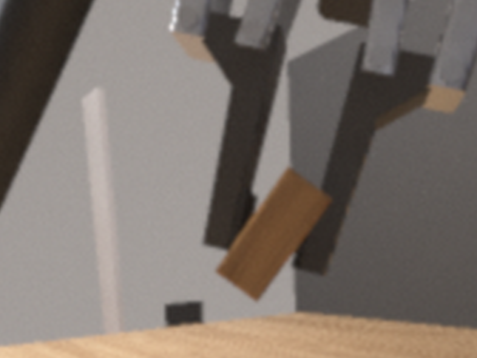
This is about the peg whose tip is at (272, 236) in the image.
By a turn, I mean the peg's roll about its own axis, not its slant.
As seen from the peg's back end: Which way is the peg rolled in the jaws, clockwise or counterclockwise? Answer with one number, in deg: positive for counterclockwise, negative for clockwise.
22
